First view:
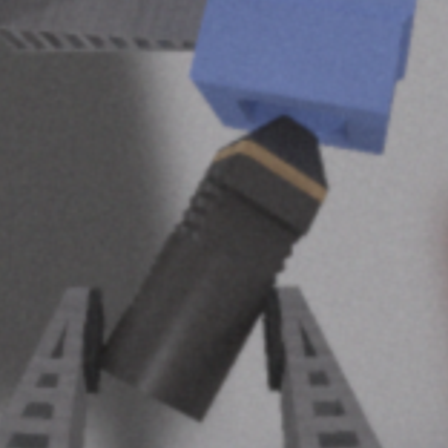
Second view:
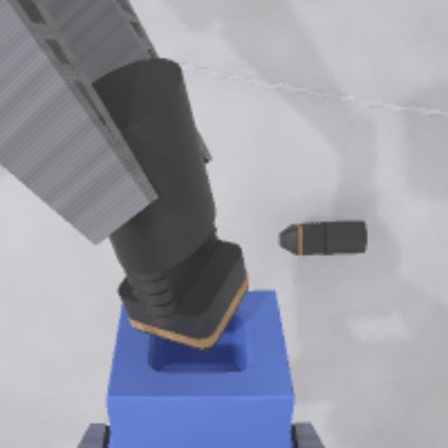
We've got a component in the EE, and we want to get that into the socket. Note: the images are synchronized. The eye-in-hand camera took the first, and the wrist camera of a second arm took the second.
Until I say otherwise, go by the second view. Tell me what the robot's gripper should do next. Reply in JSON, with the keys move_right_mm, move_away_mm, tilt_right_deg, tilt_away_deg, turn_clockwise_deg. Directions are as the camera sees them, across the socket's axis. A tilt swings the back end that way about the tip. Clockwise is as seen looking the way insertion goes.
{"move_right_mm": 0.0, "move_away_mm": -0.1, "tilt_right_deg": 11, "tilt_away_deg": 13, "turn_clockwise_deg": -29}
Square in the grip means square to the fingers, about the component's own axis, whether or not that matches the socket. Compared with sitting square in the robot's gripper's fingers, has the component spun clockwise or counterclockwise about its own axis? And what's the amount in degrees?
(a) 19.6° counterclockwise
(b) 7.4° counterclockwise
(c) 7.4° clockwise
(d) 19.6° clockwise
d
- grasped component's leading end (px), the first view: (293,128)
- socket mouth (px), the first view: (294,121)
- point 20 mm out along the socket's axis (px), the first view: (269,232)
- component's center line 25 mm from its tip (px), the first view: (227,253)
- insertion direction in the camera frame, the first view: [0.25, -0.93, 0.28]
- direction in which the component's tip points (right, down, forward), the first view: [0.49, -0.79, 0.37]
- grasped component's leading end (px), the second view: (200,332)
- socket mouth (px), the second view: (200,338)
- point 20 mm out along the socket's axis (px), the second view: (199,247)
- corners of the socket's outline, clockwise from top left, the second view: (156,311), (243,310), (249,368), (151,369)
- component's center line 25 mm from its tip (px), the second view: (169,237)
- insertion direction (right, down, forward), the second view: [0.02, 0.86, 0.51]
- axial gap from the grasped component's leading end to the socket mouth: 1.3 mm
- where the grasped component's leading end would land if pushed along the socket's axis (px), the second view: (200,338)
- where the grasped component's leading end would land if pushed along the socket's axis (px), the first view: (295,121)
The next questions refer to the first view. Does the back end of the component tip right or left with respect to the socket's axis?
left
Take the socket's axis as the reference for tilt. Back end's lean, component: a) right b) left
b
